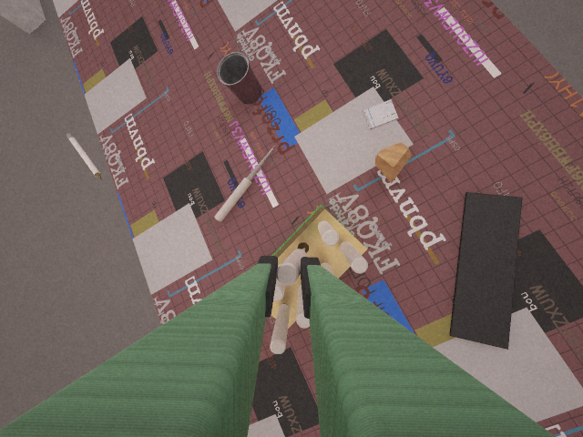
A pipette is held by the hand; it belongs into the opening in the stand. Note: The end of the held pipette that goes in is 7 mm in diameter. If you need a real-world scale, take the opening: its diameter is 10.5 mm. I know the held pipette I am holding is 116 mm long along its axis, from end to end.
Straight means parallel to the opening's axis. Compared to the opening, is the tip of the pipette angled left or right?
Right.
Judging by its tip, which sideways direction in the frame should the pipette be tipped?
Left
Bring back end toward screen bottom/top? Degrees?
Toward screen bottom, 5°
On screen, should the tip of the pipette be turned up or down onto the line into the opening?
up
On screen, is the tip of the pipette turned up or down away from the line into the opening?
down
